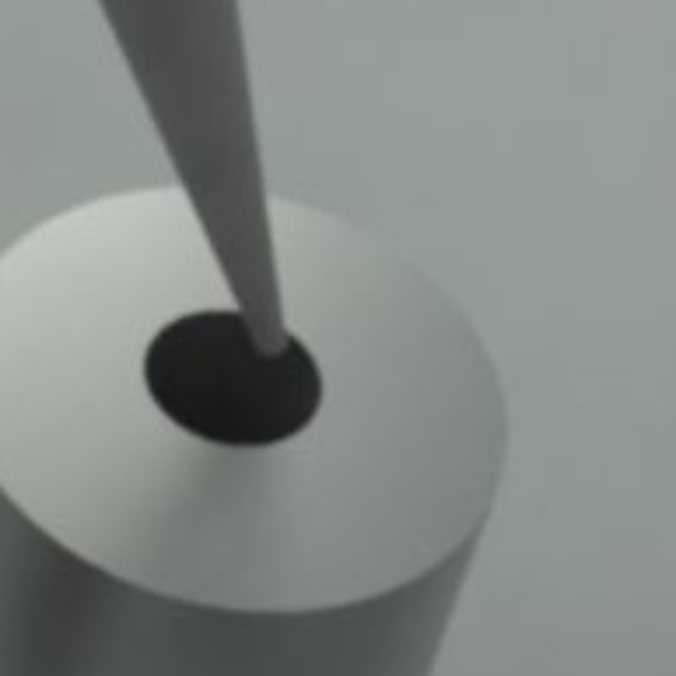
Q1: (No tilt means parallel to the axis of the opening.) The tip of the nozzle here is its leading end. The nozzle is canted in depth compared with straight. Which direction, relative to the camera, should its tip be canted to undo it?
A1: Toward the camera

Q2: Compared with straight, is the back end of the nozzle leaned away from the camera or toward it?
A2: Toward the camera

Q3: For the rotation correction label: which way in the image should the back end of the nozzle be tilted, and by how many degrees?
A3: Right, 18°

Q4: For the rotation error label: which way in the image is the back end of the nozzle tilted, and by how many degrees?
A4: Left, 18°

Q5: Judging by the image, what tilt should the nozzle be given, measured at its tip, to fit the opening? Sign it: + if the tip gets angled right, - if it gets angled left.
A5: -18°

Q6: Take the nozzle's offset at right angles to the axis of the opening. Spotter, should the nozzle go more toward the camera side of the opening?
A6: Yes

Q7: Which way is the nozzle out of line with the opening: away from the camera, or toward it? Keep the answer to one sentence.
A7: It is out of line away from the camera.

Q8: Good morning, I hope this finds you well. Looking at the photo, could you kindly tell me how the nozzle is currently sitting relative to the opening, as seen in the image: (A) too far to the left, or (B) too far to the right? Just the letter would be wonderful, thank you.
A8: B
